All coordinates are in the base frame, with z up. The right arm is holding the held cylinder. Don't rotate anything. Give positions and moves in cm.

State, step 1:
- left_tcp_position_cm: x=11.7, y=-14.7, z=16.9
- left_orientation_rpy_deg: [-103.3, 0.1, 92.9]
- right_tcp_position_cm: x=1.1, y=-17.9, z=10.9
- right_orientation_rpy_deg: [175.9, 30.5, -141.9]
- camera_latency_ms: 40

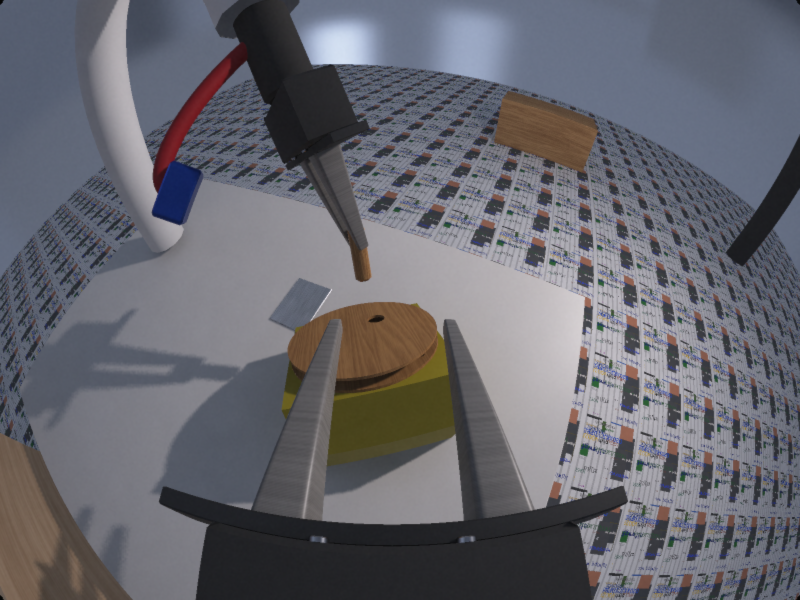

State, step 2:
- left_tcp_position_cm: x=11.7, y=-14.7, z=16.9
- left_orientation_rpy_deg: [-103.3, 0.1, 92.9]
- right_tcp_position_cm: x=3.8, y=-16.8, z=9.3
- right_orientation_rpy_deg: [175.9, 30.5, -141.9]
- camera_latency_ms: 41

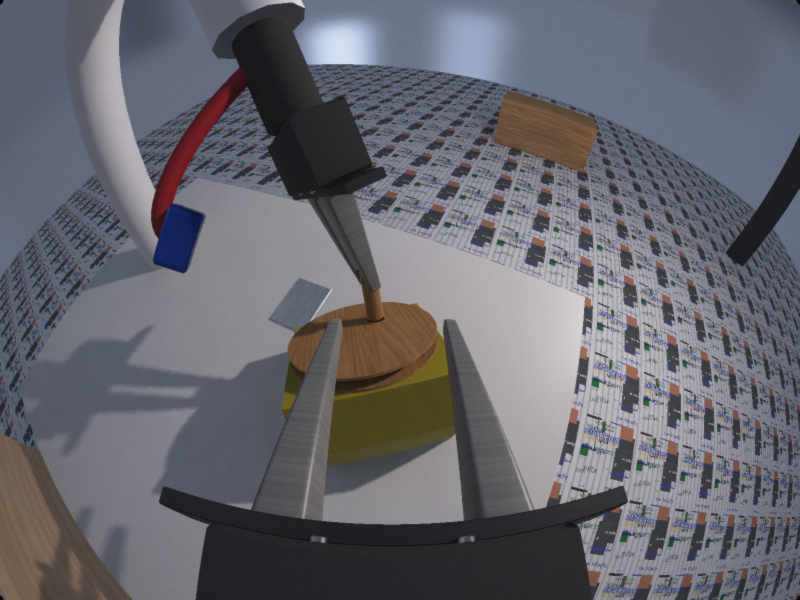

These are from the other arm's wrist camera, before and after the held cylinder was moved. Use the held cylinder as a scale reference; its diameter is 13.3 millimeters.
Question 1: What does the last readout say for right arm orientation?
[175.9, 30.5, -141.9]
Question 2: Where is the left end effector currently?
x=11.7, y=-14.7, z=16.9
